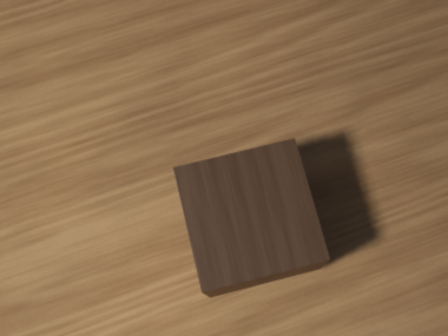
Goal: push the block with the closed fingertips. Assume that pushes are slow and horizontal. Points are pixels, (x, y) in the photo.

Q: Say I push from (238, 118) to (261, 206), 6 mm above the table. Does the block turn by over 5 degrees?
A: Yes
